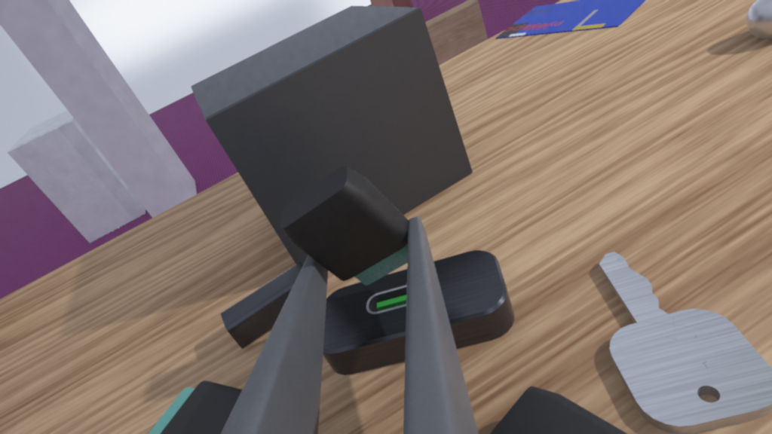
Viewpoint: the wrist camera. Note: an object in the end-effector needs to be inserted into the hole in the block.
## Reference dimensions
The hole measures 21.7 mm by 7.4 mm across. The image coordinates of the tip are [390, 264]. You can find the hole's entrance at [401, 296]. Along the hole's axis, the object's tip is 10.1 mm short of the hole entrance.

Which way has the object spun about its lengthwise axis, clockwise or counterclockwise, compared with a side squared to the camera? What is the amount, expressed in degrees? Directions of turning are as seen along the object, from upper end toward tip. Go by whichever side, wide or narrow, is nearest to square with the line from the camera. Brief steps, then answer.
Across its tip, its midline runs from [363, 280] to [419, 247]
Square to the camera, that would run from [367, 291] to [413, 237]
So it's rolled about 30° clockwise
=> 30 degrees clockwise

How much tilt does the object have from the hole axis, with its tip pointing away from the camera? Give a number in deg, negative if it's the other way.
2

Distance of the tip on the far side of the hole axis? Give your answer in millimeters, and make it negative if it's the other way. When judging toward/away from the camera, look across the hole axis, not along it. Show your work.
Tip at [390, 264], hole at [401, 296]
Gap along the axis ≈ 10.1 mm
Pushed straight in, it lands at [401, 287]
Its miss has a component of 7.9 px away from the camera
Scale that way ≈ 2.13 px/mm
Offset = 7.9 / 2.13 = 3.7 mm
=> 3.7

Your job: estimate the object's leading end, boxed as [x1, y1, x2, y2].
[363, 242, 419, 285]

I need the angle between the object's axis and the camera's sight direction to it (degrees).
53

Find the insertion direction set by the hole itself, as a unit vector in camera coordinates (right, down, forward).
[0.36, 0.77, 0.52]

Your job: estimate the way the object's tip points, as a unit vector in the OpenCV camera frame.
[0.61, 0.58, 0.54]
